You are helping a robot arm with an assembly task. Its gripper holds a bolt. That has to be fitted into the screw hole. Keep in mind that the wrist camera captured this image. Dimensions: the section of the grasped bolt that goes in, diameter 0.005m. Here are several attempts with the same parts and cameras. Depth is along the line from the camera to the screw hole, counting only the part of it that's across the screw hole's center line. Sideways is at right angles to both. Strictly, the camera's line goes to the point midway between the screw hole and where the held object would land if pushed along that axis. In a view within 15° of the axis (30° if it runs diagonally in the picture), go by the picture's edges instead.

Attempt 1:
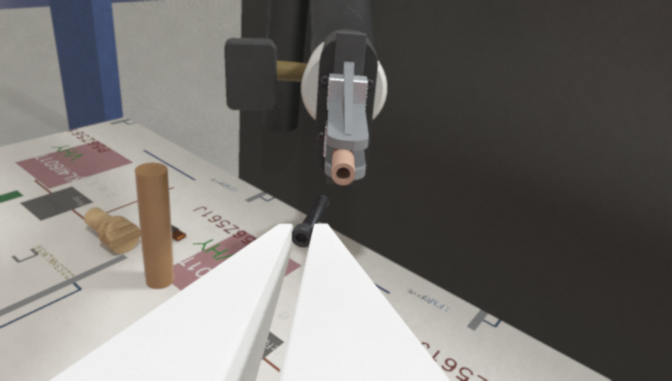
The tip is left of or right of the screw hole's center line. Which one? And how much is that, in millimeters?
Left, 7.5 mm
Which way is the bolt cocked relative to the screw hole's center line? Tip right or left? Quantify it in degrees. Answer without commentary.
Right, 12°
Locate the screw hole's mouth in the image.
x=343, y=174
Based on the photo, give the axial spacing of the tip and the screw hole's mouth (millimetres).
8.6 mm

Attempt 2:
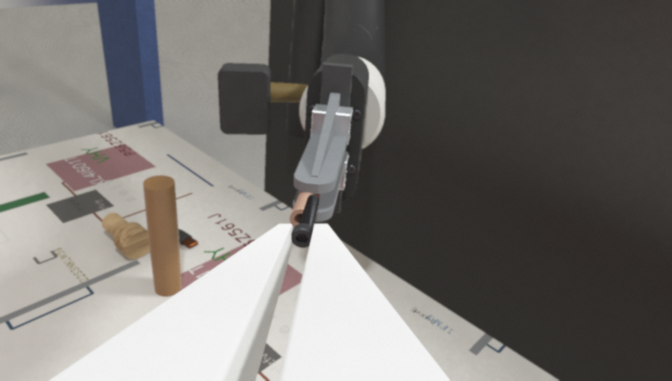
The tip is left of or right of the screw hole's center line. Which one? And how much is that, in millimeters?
Right, 2.0 mm
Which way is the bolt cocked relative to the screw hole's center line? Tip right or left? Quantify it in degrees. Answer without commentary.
Left, 1°
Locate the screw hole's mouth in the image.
x=301, y=219
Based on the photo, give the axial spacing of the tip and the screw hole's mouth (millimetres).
1.7 mm

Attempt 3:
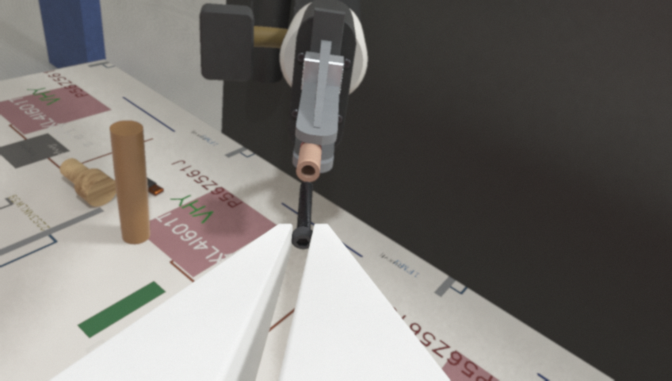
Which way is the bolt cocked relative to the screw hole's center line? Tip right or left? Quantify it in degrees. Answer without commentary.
Left, 2°
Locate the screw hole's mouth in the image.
x=308, y=171
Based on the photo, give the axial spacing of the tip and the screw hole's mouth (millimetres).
11.6 mm

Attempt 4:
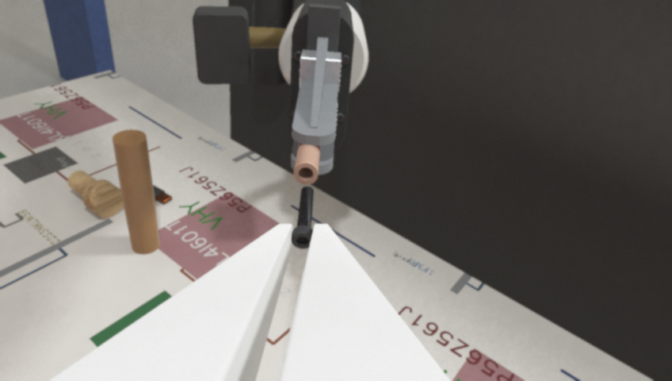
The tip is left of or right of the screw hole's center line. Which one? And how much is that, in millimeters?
Right, 1.5 mm
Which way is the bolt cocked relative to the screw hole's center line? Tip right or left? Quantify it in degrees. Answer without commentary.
Left, 1°
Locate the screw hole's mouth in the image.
x=305, y=174
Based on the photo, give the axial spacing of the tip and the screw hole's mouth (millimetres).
2.9 mm

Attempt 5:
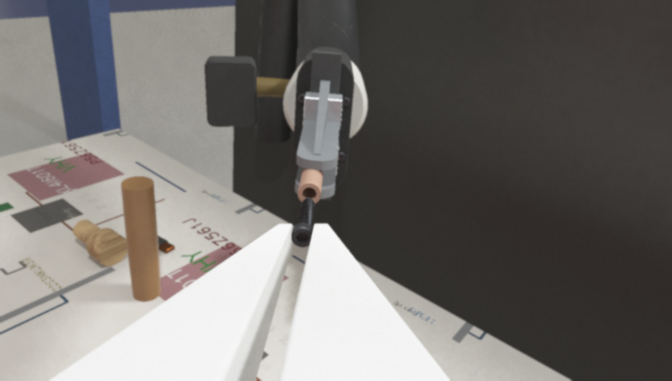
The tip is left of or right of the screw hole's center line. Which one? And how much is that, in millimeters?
Right, 0.2 mm
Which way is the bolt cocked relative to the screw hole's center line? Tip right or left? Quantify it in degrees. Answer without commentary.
0°
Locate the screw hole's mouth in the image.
x=309, y=194
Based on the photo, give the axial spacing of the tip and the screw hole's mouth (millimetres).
9.3 mm

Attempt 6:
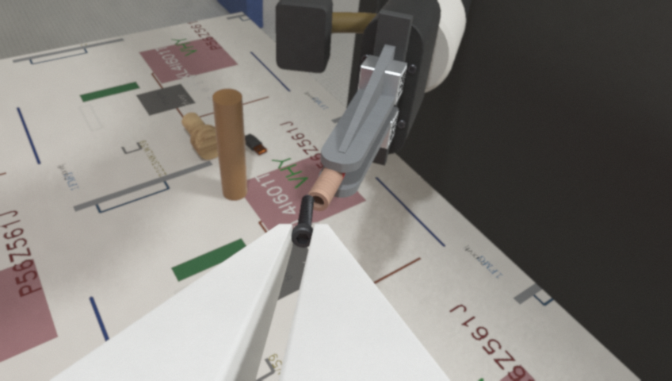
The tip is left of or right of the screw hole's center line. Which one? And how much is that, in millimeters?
Left, 3.5 mm
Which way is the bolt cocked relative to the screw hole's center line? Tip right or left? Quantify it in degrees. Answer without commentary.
Left, 11°
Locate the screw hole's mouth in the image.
x=317, y=201
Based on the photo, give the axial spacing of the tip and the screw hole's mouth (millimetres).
4.8 mm

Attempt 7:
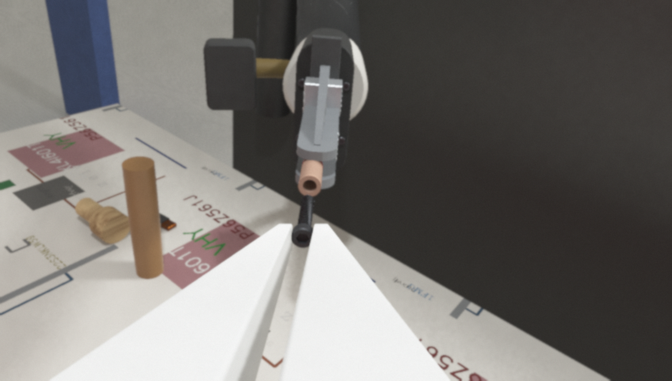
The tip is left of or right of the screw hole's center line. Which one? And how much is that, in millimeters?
0.0 mm
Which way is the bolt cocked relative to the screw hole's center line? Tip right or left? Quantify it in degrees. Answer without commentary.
0°
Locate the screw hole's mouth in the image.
x=309, y=186
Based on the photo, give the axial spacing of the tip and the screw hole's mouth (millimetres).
12.9 mm

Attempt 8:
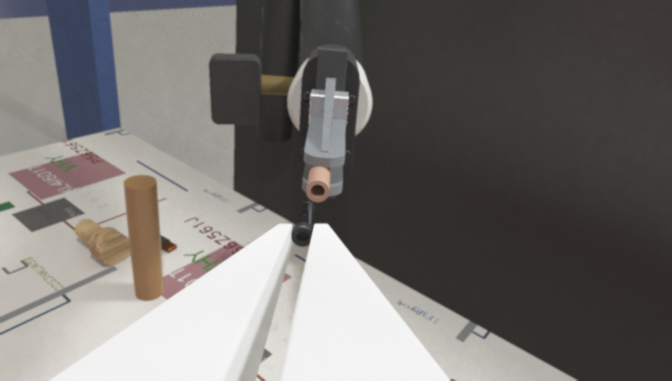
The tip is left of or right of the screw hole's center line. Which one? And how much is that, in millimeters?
Left, 3.0 mm
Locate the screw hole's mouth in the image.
x=317, y=191
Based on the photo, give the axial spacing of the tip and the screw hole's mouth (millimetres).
7.9 mm
